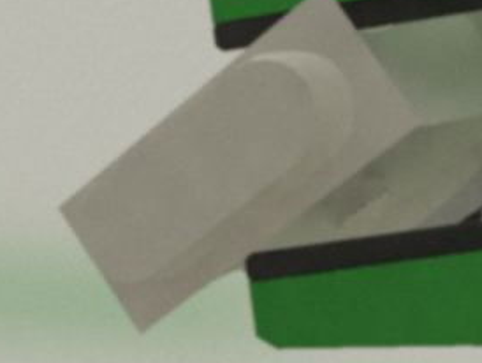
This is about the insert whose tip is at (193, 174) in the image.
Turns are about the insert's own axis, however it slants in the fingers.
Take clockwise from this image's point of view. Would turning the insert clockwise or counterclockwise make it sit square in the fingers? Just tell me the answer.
Clockwise
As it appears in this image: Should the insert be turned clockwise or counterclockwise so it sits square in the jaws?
Clockwise
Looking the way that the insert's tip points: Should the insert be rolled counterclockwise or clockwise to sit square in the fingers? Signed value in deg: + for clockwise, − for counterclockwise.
-28.1
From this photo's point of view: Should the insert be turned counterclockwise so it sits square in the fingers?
No
